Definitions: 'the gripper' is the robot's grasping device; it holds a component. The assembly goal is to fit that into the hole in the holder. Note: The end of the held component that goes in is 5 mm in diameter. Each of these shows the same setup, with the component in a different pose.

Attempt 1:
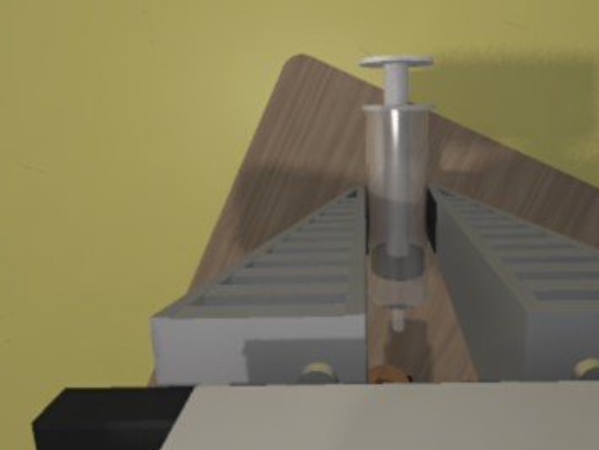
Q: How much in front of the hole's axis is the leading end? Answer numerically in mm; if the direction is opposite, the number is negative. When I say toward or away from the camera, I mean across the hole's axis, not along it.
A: -4
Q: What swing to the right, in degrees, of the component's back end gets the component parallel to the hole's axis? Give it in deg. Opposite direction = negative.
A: 0
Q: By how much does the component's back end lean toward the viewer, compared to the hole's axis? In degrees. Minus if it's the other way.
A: 0

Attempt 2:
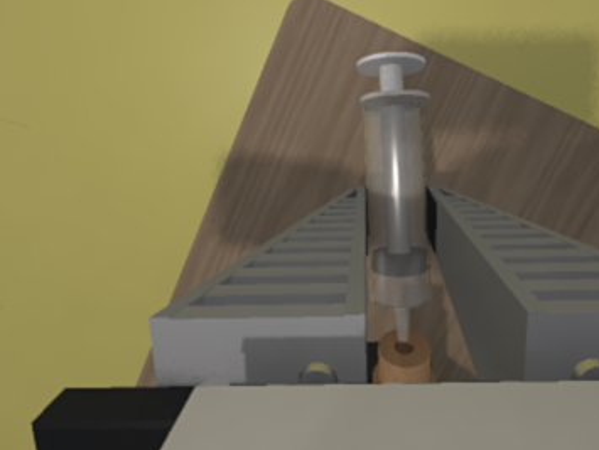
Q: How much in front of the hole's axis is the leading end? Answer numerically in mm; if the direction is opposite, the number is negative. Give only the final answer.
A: -3
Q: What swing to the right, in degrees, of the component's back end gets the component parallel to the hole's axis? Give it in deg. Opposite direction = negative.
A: 3
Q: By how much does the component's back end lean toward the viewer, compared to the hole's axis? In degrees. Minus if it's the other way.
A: -15

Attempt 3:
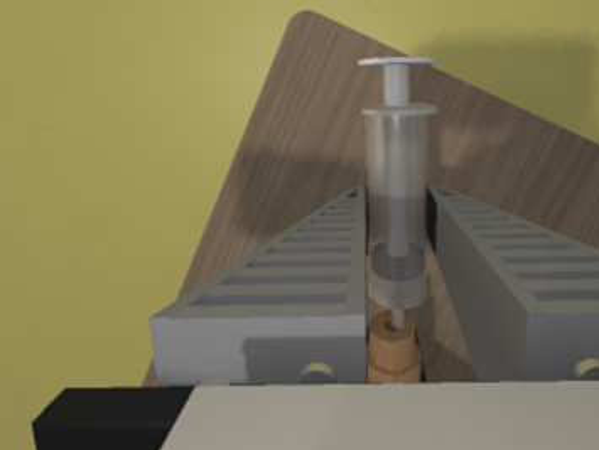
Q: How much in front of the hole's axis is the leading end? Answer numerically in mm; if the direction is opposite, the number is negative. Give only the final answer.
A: 1
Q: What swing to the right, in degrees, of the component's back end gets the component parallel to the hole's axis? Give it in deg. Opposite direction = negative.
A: 0
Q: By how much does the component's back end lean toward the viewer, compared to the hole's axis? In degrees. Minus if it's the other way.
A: -1

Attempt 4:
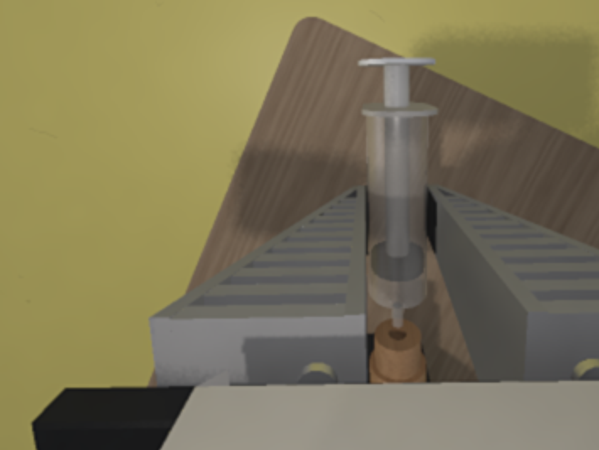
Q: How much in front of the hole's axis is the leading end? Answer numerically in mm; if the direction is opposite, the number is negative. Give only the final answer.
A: 0
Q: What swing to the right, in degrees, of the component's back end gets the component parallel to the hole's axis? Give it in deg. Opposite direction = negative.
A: 0
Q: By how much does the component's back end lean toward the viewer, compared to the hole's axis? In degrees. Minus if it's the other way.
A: 0
